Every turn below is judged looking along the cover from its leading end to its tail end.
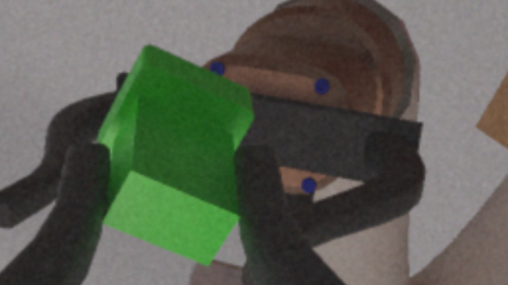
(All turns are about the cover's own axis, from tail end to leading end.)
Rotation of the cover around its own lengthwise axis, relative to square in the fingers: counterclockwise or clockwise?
Counterclockwise

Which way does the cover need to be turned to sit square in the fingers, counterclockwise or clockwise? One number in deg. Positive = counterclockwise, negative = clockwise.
-25
